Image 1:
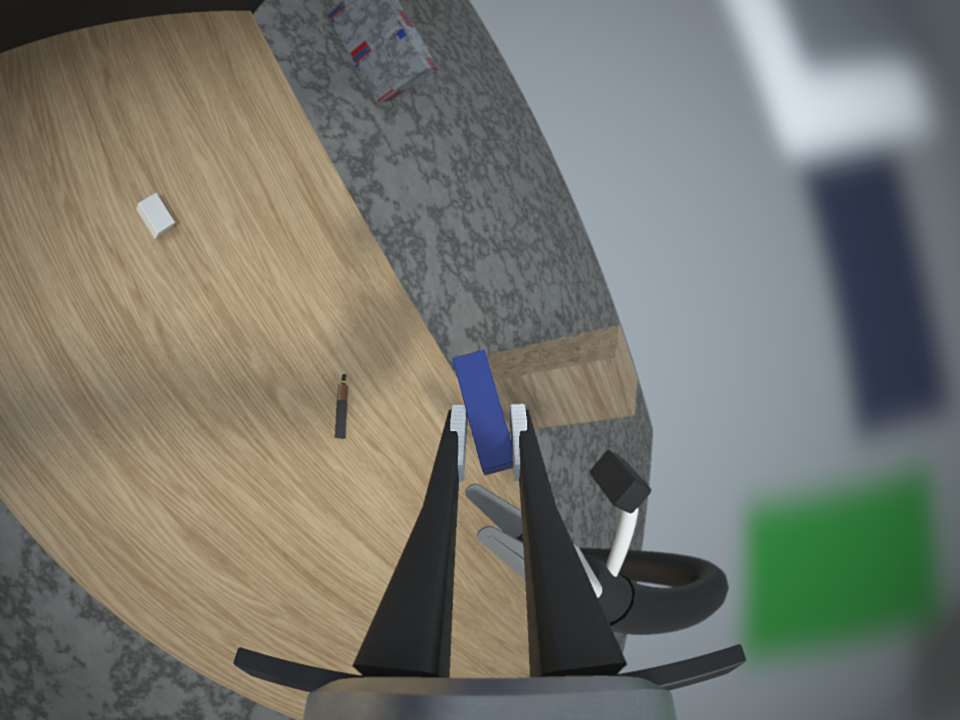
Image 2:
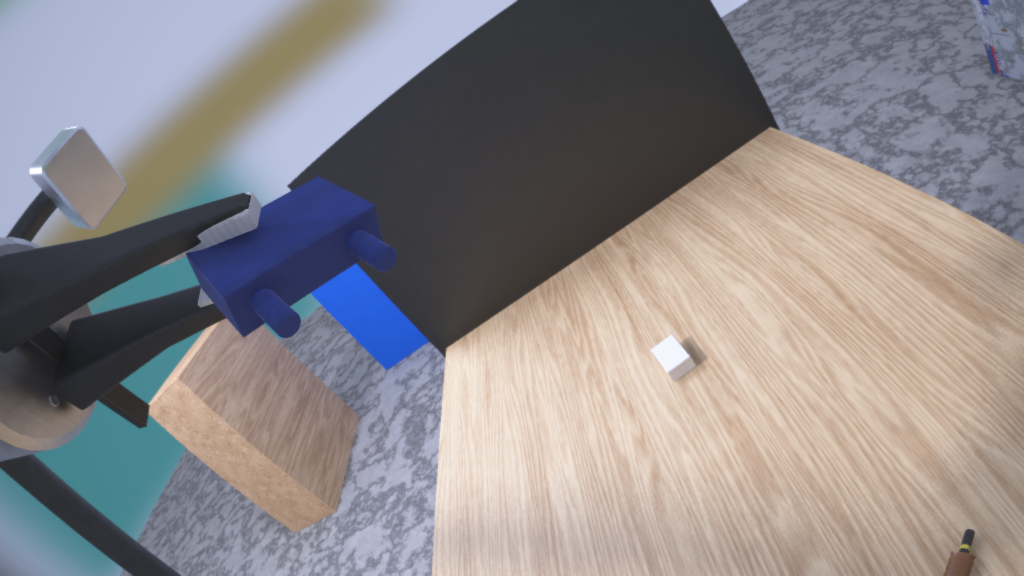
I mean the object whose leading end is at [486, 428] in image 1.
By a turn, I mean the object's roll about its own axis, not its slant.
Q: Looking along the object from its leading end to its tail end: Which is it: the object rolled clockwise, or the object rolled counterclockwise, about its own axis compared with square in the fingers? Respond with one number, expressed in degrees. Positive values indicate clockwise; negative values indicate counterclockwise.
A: 14.7
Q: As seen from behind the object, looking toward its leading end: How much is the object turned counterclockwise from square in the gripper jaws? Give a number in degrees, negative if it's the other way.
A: 14.7
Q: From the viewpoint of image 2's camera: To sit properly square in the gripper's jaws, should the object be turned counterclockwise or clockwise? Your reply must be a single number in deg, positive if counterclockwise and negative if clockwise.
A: 14.7
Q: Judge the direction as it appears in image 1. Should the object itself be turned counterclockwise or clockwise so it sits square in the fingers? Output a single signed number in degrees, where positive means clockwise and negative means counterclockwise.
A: 14.7
